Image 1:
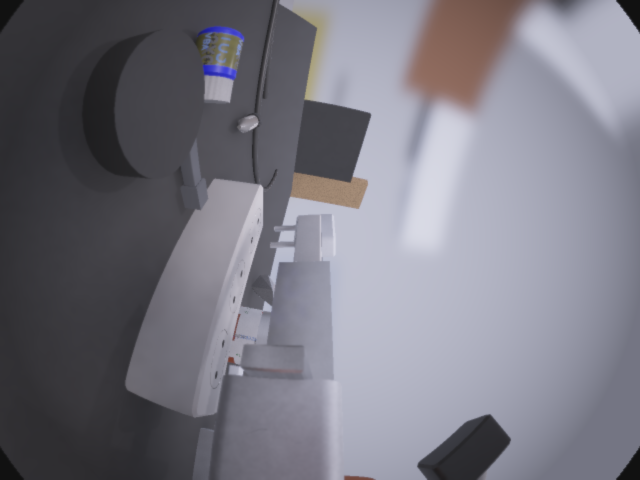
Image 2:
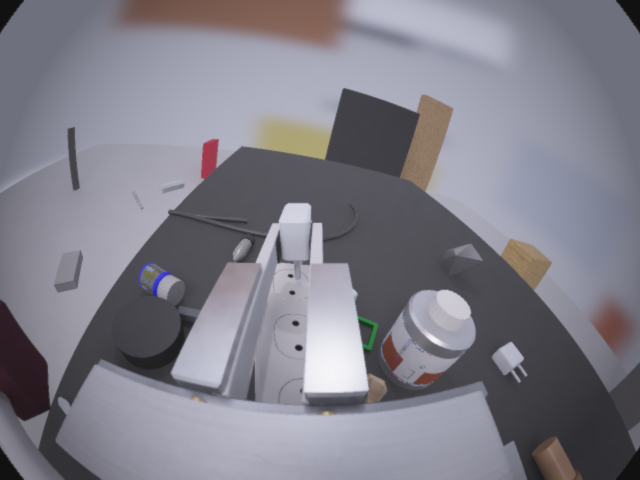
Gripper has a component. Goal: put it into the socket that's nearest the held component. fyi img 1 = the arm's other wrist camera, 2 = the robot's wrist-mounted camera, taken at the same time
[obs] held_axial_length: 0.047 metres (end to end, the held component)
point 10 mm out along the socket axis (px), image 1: (268, 232)
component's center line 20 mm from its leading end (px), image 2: (297, 246)
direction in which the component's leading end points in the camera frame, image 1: [-1.00, 0.03, 0.03]
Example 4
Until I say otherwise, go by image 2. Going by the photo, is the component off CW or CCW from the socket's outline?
It's off 10° CW.
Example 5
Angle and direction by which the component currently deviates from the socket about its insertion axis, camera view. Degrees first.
10° clockwise
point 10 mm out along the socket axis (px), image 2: (293, 274)
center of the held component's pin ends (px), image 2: (299, 270)
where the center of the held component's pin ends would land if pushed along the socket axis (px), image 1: (255, 233)
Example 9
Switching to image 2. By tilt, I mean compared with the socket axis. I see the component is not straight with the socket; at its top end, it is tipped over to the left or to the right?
It is tipped to the left.
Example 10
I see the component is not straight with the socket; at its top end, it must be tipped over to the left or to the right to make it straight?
It must be tipped to the right.
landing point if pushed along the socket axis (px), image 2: (295, 284)
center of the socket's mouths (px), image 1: (255, 230)
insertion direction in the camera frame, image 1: [-0.98, -0.17, -0.08]
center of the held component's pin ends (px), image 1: (272, 236)
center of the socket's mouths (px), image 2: (291, 283)
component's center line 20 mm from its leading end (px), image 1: (298, 235)
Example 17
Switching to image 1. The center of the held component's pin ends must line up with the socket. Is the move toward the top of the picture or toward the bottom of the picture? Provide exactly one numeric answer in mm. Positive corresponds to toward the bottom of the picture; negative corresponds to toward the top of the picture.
-2.4
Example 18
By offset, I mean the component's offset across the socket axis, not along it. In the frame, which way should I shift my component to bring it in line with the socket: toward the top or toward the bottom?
top
